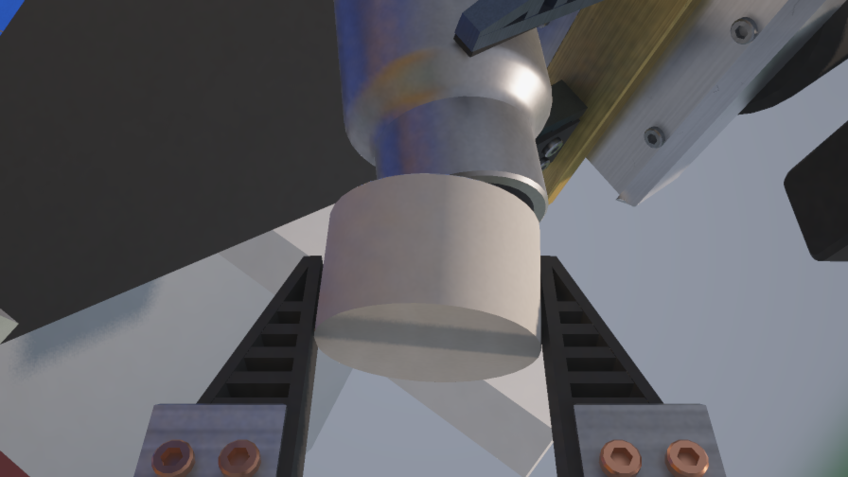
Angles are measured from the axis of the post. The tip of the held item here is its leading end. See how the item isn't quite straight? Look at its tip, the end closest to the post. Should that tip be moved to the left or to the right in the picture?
Left

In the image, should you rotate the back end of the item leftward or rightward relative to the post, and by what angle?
Rightward, 10°

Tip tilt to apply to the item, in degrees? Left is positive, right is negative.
+10°

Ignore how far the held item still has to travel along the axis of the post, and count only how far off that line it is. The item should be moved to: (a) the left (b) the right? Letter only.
b

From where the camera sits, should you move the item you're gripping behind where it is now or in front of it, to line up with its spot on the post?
Behind
